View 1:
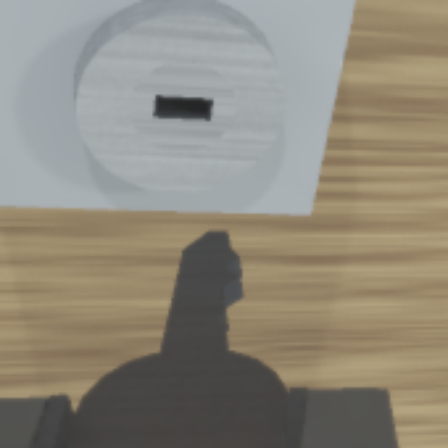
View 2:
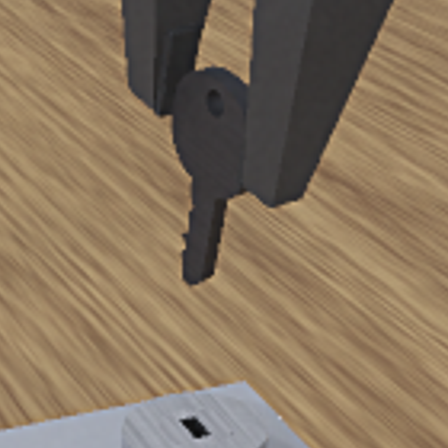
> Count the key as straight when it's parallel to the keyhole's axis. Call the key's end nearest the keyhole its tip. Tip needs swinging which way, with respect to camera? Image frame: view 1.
Toward the camera.

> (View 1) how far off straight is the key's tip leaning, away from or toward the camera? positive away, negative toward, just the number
+2.4°

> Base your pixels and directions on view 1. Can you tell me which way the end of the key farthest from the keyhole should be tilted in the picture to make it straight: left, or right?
Right

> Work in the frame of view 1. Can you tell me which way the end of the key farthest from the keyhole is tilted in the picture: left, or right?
Left

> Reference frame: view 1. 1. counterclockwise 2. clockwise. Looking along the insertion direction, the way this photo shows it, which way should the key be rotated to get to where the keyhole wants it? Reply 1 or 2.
2

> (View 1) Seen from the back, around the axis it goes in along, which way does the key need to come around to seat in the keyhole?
Clockwise

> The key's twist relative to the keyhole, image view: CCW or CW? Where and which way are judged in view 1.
CCW
